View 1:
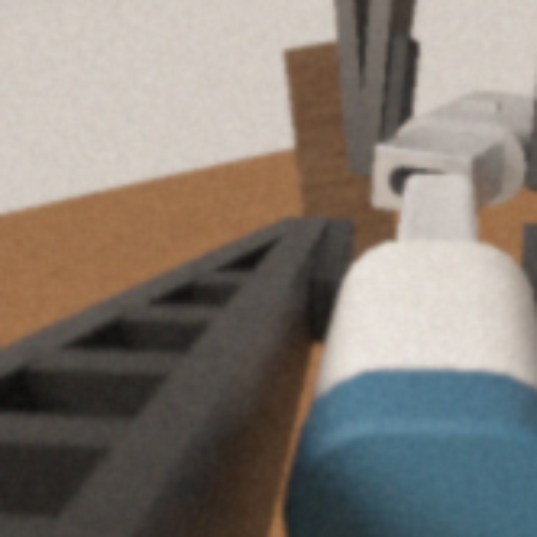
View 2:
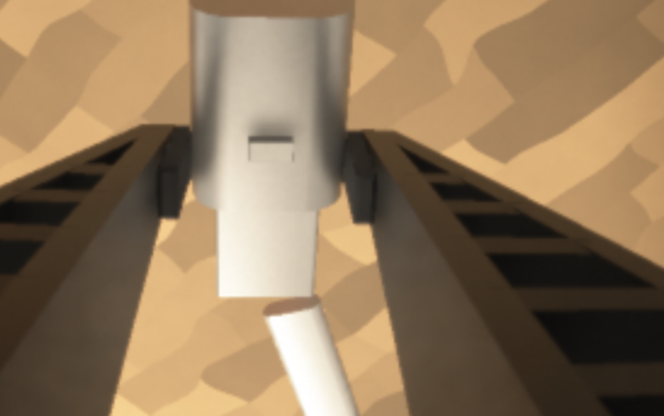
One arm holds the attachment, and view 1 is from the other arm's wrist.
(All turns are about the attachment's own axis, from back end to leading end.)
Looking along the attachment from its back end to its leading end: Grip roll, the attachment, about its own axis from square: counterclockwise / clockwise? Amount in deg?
counterclockwise, 2.7°
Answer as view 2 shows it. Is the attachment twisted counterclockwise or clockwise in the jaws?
counterclockwise
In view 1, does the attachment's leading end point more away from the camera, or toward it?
toward
